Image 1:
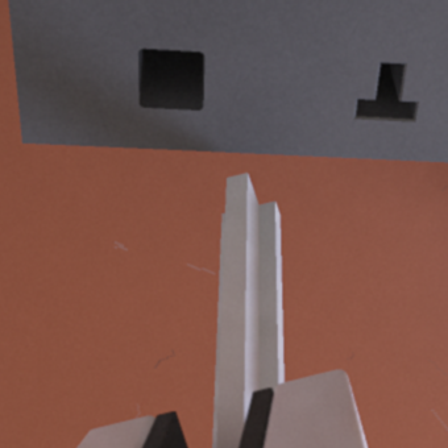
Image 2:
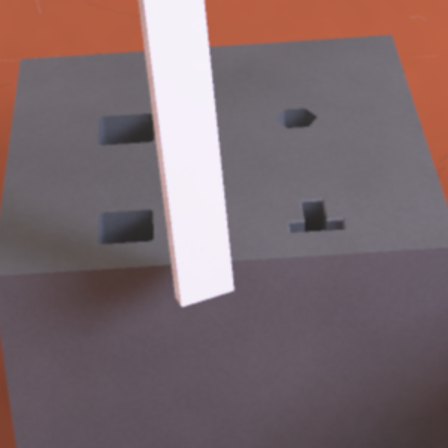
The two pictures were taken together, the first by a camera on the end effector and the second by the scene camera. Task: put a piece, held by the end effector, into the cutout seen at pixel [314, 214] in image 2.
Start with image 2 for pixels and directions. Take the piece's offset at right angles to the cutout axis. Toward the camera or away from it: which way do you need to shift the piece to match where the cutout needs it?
Away
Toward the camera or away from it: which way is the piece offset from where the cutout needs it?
Toward
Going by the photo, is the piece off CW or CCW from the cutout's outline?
It's off 19.7° CCW.
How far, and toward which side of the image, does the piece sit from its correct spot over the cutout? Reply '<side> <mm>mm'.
left 19mm
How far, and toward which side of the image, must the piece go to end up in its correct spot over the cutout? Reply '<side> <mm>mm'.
right 19mm
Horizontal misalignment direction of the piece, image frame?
left
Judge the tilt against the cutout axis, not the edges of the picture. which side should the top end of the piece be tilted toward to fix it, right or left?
right
